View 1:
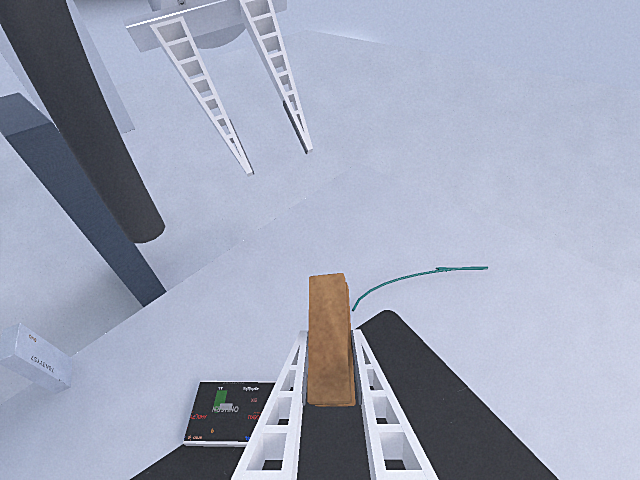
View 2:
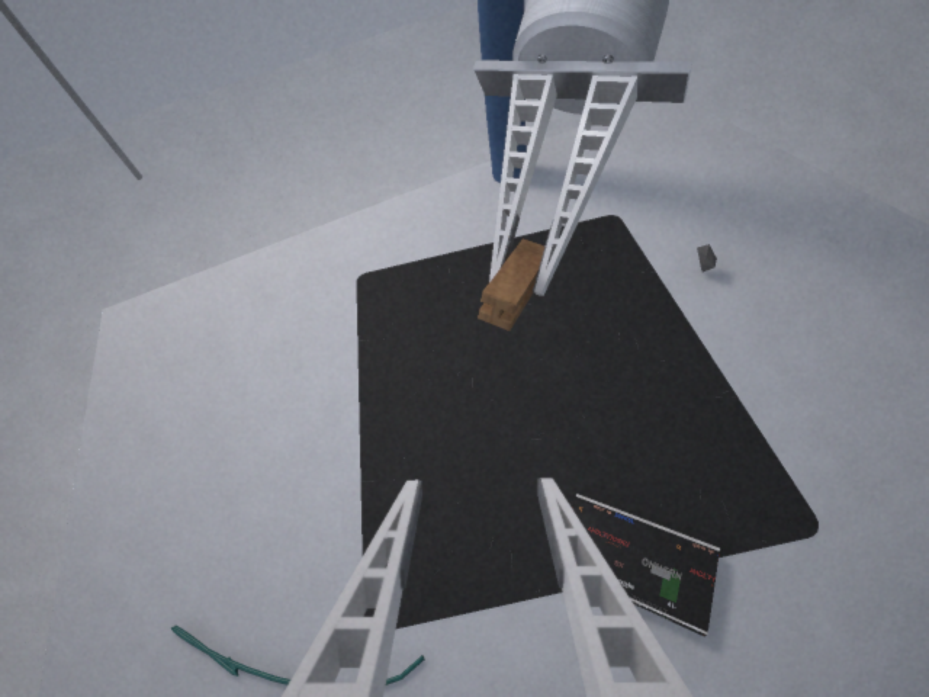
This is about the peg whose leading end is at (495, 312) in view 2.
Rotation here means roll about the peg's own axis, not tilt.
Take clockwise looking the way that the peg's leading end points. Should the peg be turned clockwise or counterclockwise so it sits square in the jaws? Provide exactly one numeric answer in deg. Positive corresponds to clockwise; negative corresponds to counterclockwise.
+11
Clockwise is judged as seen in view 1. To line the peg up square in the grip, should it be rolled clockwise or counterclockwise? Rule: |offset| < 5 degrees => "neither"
clockwise
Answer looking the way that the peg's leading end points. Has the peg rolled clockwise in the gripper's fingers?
no
